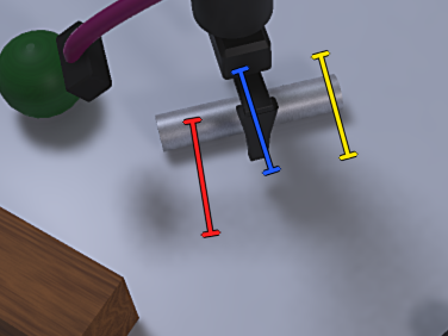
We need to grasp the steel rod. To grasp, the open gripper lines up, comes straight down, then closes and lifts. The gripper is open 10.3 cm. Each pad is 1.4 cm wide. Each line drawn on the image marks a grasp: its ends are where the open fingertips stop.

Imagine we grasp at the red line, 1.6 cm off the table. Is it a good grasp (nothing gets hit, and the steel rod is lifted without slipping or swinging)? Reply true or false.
false
